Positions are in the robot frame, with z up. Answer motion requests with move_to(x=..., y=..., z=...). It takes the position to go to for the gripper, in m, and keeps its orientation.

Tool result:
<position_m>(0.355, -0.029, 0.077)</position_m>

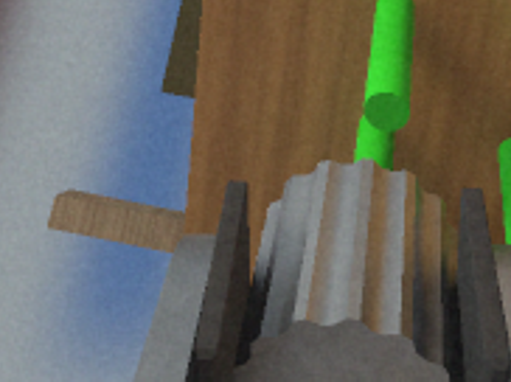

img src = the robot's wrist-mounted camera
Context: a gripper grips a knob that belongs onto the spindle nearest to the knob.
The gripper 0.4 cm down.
move_to(x=0.355, y=-0.029, z=0.073)
